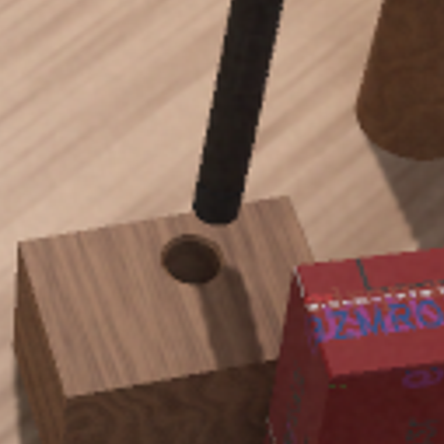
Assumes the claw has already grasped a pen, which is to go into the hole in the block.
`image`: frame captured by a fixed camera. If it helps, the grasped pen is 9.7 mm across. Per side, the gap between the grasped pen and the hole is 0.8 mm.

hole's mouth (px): [192, 259]
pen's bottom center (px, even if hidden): [215, 209]
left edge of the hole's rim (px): [165, 255]
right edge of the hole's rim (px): [220, 263]
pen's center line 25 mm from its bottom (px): [230, 133]
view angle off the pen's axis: 37.5°
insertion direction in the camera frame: [-0.03, 0.72, 0.70]
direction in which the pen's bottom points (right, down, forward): [-0.06, 0.68, 0.73]
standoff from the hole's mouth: 10.5 mm
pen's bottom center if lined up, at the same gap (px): [196, 227]
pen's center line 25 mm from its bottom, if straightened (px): [226, 128]
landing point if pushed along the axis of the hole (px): [211, 242]

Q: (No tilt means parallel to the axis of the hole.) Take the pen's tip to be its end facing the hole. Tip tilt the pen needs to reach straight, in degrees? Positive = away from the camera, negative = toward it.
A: -2.3°

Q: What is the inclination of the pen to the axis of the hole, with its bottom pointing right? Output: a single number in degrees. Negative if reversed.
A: -2.4

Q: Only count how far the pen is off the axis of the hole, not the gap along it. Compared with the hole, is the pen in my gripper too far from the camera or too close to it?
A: It's too far from the camera.
